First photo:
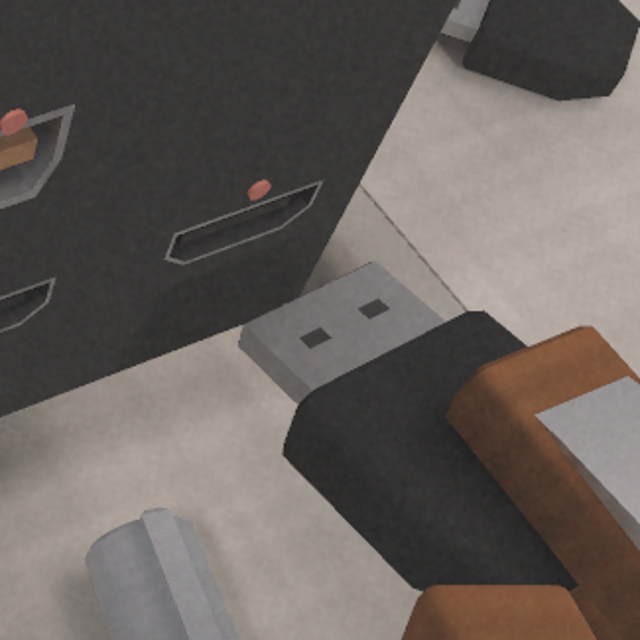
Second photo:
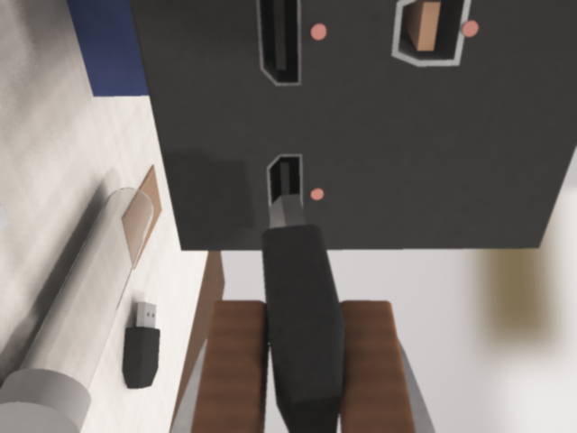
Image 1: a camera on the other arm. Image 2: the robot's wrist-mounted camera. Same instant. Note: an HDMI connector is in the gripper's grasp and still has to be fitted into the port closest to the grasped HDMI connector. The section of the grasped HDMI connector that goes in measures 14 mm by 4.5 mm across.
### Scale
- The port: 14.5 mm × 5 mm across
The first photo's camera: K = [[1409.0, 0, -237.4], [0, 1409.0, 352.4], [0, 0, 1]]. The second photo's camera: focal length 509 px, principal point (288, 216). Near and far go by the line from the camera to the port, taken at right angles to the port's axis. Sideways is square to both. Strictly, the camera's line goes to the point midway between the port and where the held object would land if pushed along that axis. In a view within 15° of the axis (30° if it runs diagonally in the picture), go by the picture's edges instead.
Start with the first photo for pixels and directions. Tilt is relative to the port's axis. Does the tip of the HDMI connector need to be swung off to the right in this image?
Yes.

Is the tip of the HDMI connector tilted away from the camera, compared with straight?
Yes

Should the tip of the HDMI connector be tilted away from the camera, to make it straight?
No
